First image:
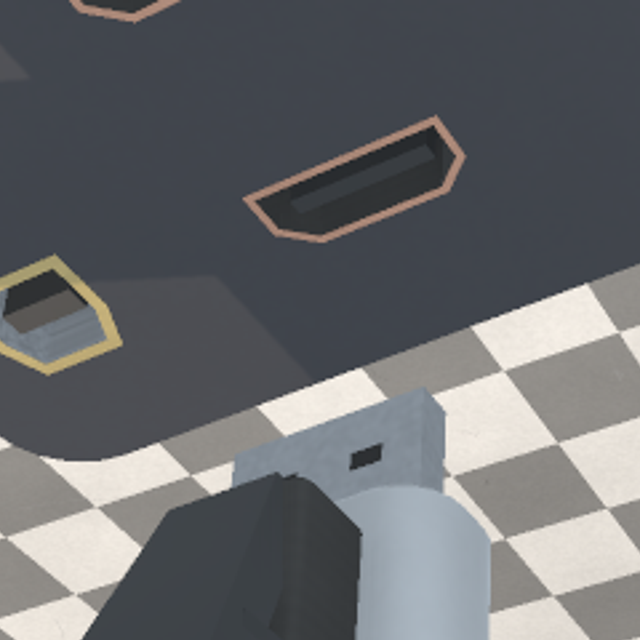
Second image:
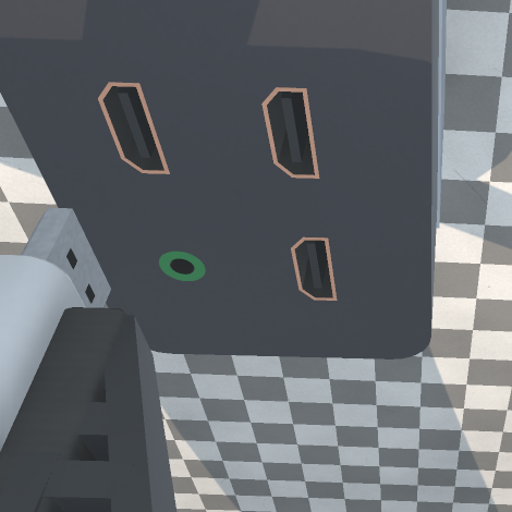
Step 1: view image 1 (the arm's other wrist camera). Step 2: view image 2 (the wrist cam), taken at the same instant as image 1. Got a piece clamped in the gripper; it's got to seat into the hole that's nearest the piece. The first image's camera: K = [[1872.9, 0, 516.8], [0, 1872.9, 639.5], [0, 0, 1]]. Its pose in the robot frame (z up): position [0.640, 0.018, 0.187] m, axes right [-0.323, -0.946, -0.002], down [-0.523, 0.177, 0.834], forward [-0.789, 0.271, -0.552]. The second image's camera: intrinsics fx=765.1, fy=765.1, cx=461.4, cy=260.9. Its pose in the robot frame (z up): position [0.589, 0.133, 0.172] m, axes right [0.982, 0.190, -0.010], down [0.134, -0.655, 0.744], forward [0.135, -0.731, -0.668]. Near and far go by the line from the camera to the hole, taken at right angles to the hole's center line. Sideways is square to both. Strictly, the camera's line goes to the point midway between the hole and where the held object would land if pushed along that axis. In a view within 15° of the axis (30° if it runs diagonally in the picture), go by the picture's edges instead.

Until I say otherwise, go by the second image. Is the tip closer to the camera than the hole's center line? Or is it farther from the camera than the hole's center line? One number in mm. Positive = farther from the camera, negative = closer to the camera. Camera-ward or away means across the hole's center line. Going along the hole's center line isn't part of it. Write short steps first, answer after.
The second image: tip at (74, 248), hole at (132, 130)
The first image: tip at (346, 438), hole at (361, 187)
Let g be the gap along the axis, d the offset away from the second image's camera, and s the offset to the right in the second image
s ≈ -0.2 mm
In the second image it looks 15.7 mm out along the axis: 0.7 g + 0.72 d = 15.7
In the first image it looks 0.2 mm across the axis (right is positive): 1.0 d - 0.03 s = 0.2
Solving: g = 22.2 mm, d = 0.2 mm
Answer: +0.2

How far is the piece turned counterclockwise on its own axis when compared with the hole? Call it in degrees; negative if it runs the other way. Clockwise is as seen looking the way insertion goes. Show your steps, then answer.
Across its tip, its midline runs from (55, 248) to (93, 249)
Matched to the hole, that would run from (55, 248) to (93, 249)
So it's rolled about 0°
Answer: 0
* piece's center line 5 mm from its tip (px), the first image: (342, 501)
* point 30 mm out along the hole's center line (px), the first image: (337, 533)
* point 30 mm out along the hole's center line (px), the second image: (53, 298)
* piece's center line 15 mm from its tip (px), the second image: (24, 352)
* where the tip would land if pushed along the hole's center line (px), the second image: (130, 130)
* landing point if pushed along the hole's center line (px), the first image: (363, 190)
